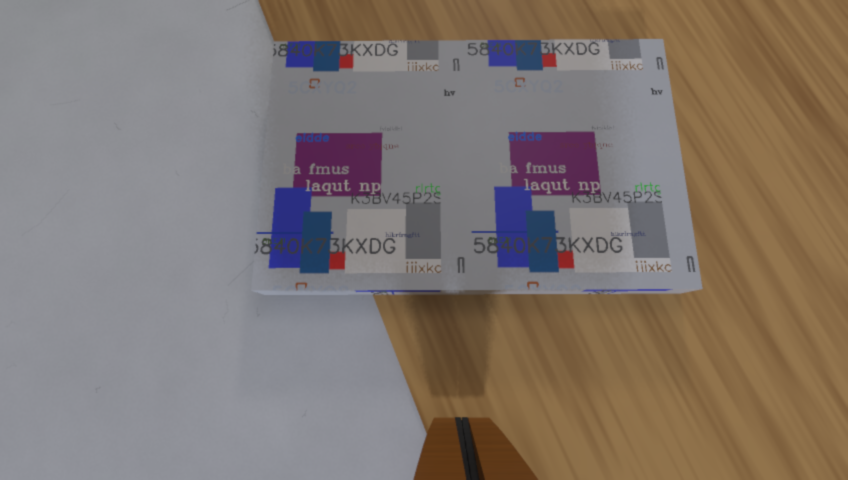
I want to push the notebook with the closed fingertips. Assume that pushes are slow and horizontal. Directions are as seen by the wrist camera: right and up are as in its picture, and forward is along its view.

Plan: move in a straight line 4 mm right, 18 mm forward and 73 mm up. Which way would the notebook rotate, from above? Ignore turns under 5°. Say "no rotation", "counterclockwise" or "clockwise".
no rotation
